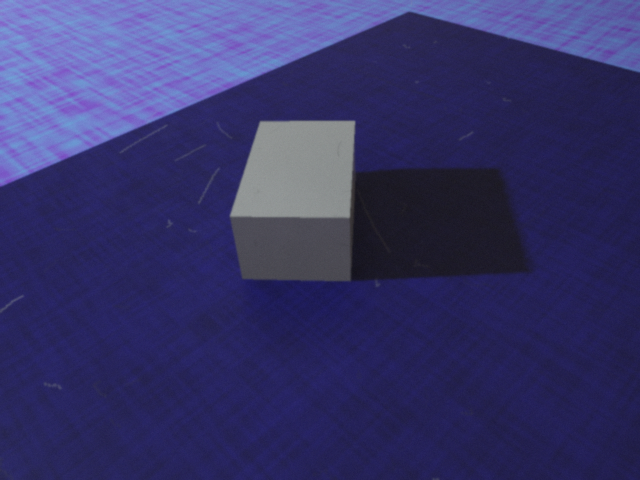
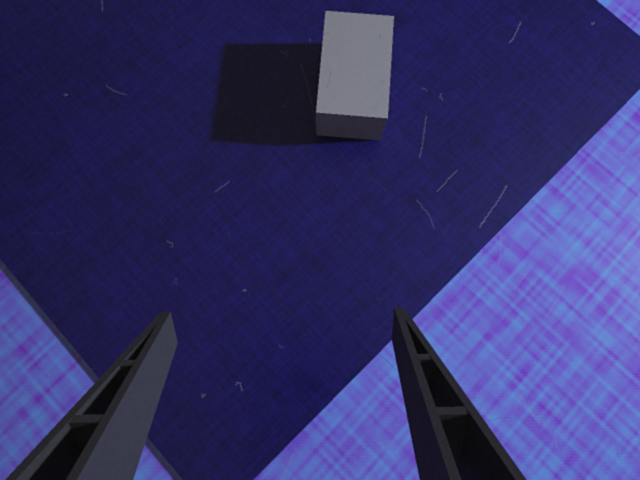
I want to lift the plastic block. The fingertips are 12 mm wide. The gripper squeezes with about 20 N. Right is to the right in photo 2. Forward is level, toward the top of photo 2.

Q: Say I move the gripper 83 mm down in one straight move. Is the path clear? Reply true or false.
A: true

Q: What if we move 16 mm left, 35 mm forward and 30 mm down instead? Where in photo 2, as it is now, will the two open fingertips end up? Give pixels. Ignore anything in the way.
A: [164, 230] and [334, 227]

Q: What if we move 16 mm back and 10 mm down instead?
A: [181, 379] and [388, 375]
